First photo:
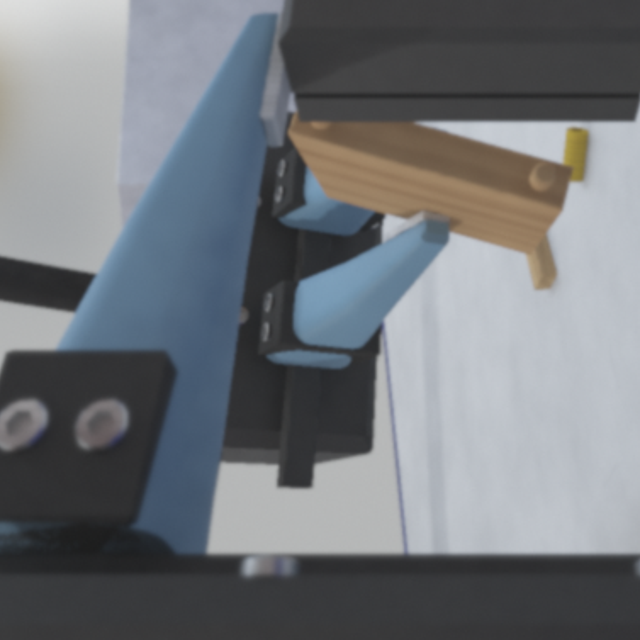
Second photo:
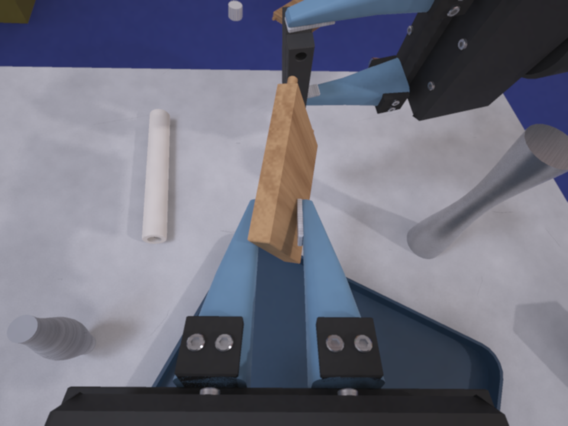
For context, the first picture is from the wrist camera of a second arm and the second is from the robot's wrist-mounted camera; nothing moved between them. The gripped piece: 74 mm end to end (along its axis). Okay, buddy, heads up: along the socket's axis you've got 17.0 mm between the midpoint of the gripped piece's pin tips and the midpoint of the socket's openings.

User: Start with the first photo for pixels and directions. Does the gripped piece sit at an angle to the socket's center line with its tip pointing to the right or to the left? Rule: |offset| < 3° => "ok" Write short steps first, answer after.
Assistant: Tip at (430, 141)
50 mm back along its center line: (432, 192)
If it were straight, that would be at (437, 253)
The difference has a component of 3.9 px to the left
At about 4.36 px/mm, that's 3.9 / 4.36 = 0.9 mm
Its back end leans asin(0.9 / 50) = 1° that way, so its tip points to the right
Answer: ok
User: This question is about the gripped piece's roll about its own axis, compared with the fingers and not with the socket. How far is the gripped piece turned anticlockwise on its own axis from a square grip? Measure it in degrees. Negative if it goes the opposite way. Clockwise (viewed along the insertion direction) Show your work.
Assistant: Across its tip, its midline runs from (307, 107) to (555, 176)
Square in the fingers, that would run from (300, 139) to (559, 142)
So it's rolled about 15° anticlockwise
Answer: 15
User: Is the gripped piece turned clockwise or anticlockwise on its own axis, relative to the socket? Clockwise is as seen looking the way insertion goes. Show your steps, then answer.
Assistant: Across its tip, its midline runs from (307, 107) to (555, 176)
Matched to the socket, that would run from (300, 140) to (559, 142)
So it's rolled about 15° anticlockwise
Answer: anticlockwise
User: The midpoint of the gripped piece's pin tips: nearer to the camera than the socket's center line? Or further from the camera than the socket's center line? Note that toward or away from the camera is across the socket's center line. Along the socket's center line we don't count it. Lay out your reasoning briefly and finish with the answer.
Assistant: The first photo: tip at (430, 141), socket at (467, 92)
The second photo: tip at (302, 107), socket at (298, 84)
Let g be the gap along the axis, d the offset away from the first photo's camera, and s the offset to the right in the first photo
s ≈ -6.8 mm
In the first photo it looks 8.9 mm out along the axis: 0.55 g - 0.84 d - 0.03 s = 8.9
In the second photo it looks 10.5 mm out along the axis: 0.84 g - 0.1 d + 0.54 s = 10.5
Solving: g = 17.0 mm, d = 0.8 mm
Answer: further
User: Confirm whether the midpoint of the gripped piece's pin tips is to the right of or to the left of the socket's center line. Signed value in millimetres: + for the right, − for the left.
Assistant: -6.8
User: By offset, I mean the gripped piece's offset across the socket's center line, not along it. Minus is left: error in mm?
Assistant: -6.8 mm
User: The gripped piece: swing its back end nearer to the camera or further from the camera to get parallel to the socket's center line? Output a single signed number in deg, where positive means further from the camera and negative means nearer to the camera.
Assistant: -16
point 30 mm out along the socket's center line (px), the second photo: (306, 137)
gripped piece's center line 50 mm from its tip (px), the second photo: (286, 202)
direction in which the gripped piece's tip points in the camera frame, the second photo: [0.16, -0.96, 0.24]
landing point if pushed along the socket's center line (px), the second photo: (298, 76)
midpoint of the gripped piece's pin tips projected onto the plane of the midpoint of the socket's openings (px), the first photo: (427, 90)
